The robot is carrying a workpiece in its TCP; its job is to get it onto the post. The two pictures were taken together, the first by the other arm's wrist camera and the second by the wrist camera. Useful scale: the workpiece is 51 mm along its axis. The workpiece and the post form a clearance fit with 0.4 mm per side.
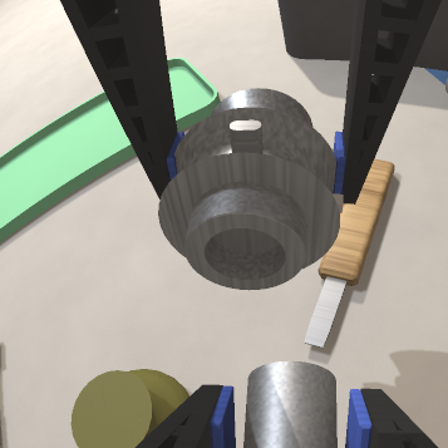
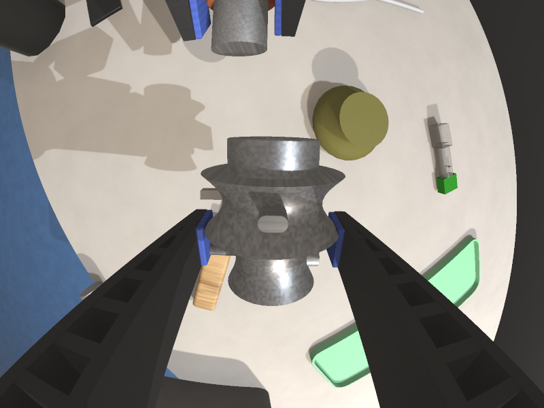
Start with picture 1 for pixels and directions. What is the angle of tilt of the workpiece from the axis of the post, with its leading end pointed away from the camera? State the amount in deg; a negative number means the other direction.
2
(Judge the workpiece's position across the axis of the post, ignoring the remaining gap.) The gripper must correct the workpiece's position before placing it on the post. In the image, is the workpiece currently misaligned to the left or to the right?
To the left
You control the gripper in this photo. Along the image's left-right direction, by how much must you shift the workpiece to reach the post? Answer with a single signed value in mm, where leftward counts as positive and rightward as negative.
-12 mm
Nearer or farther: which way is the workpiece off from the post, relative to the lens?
Nearer
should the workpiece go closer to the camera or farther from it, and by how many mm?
farther from the camera, 4 mm
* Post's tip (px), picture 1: (292, 382)
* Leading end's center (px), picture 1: (244, 255)
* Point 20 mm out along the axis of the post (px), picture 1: (294, 304)
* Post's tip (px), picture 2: (239, 49)
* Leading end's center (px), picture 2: (273, 137)
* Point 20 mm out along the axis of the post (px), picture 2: (238, 106)
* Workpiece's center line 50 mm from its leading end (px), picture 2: (271, 275)
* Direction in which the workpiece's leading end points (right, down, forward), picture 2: [0.02, -0.95, -0.30]
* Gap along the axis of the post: 30 mm
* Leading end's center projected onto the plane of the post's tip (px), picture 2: (275, 44)
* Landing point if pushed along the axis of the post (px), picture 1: (232, 368)
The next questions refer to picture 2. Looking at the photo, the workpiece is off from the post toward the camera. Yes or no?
Yes
